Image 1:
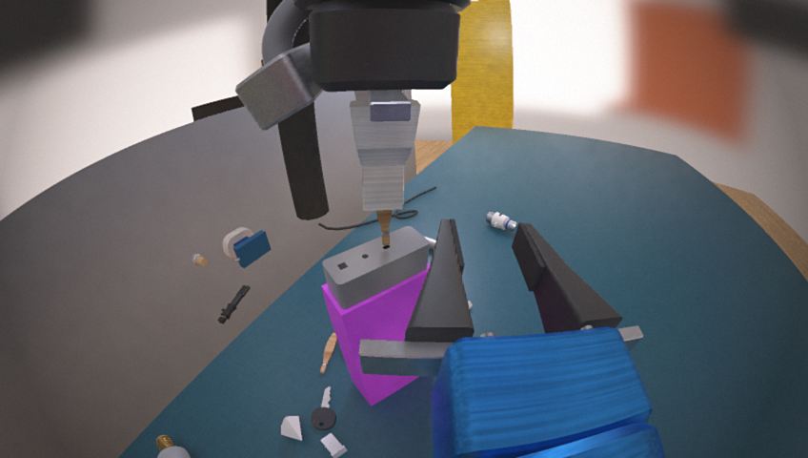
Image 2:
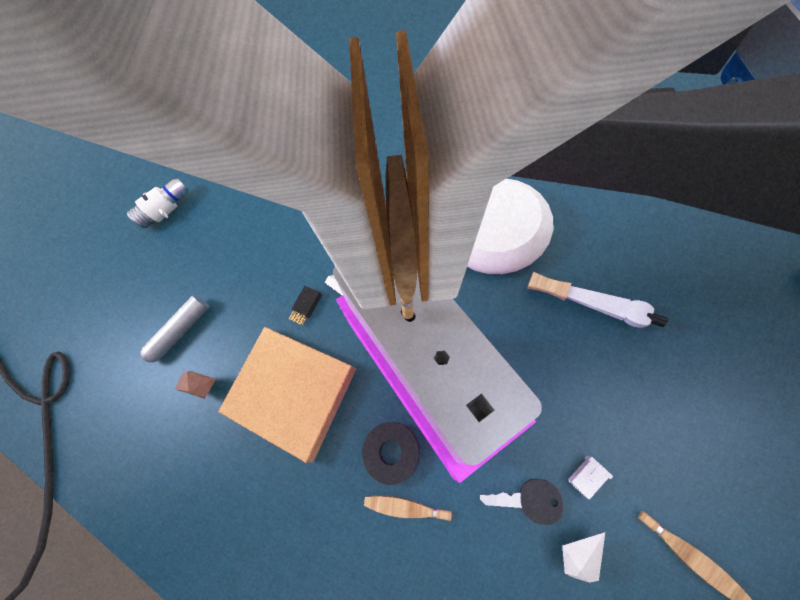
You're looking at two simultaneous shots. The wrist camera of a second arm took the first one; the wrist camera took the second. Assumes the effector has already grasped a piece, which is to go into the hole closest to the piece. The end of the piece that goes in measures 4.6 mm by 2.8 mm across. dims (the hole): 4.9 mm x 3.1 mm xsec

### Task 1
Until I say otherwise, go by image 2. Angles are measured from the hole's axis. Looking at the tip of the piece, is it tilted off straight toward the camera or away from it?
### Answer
Away

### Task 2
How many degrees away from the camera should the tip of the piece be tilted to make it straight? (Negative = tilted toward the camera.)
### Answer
-2°

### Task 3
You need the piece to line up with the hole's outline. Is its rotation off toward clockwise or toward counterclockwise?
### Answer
It's off toward clockwise.
